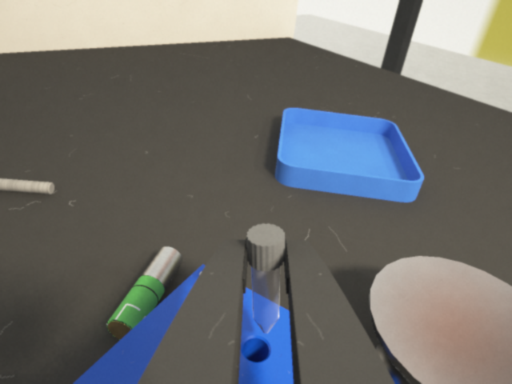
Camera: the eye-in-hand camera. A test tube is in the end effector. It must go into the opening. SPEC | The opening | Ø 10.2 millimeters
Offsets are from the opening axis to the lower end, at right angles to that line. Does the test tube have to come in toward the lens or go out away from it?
in

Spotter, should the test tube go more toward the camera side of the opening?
Yes

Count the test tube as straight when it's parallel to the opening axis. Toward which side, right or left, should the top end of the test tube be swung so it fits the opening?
right

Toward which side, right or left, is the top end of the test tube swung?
left

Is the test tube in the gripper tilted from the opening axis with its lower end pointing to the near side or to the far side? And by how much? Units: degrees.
Near side, 3°

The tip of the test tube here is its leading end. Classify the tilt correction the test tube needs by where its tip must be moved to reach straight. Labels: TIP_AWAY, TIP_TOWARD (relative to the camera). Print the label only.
TIP_AWAY
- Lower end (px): [265, 331]
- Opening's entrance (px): [256, 348]
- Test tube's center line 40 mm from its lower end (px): [265, 245]
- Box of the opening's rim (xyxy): [242, 336, 269, 361]
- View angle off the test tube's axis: 39°
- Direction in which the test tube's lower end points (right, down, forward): [0.01, 0.87, 0.50]
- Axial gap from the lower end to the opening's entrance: 8.8 mm
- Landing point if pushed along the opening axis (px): [263, 345]
